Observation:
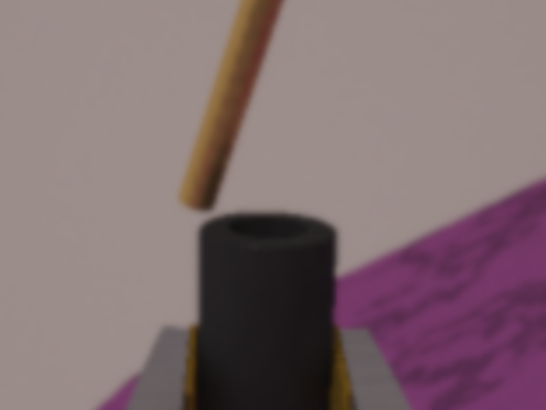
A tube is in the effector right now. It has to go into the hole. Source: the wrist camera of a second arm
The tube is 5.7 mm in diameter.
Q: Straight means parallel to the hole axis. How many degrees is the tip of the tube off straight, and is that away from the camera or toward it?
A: 13°, away from the camera

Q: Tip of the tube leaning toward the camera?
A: No

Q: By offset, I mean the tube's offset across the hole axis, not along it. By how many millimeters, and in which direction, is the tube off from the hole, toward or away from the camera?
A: 6.2 mm away from the camera

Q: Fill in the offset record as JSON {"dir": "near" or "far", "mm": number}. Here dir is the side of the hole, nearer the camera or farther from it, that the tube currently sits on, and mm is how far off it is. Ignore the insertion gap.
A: {"dir": "far", "mm": 6.2}

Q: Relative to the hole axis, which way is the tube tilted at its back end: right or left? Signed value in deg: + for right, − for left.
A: 16

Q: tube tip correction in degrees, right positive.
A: 16
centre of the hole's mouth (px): (268, 227)
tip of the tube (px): (196, 201)
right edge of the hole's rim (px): (308, 228)
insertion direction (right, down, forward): [-0.02, 0.98, 0.22]
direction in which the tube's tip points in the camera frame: [-0.29, 0.86, 0.41]
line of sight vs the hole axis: 75°
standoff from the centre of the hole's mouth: 2.1 mm
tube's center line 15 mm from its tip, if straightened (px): (197, 101)
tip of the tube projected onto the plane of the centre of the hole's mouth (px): (196, 215)
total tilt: 20°
